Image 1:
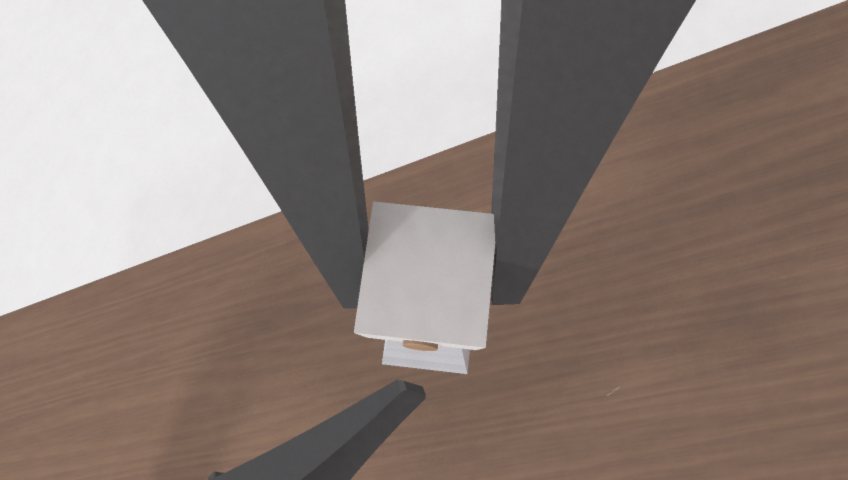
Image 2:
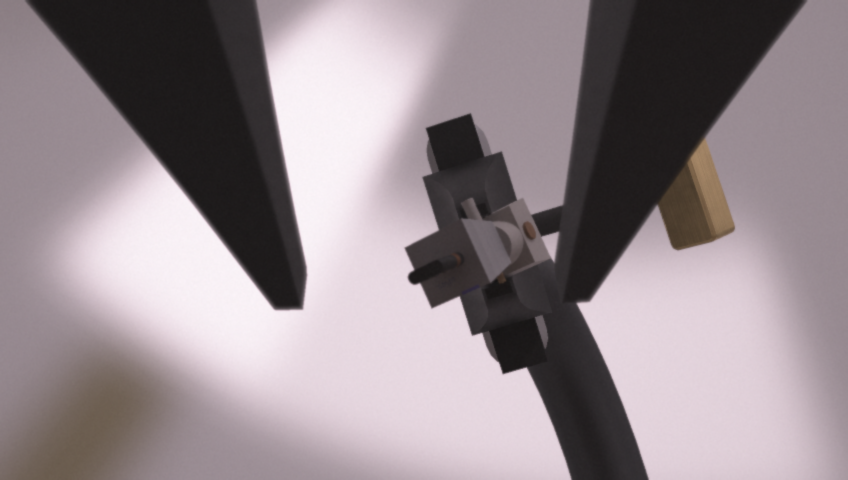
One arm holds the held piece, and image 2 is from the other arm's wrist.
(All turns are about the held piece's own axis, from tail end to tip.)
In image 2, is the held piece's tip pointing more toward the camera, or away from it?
Toward
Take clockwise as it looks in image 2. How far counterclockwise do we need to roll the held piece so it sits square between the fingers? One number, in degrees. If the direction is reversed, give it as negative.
-8.0
